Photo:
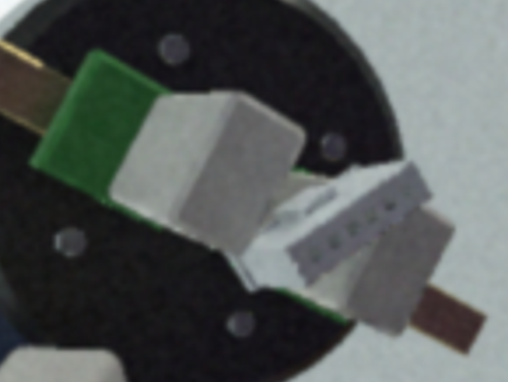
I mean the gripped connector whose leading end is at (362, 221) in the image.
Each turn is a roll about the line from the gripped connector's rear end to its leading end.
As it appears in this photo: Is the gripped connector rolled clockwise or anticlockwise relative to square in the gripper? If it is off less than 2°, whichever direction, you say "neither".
Clockwise
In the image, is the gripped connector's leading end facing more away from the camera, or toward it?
Toward
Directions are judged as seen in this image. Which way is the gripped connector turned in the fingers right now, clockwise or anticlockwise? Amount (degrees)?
30.4° clockwise
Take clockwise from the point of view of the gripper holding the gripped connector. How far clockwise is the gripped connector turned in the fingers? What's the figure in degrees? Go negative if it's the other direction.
-30.4
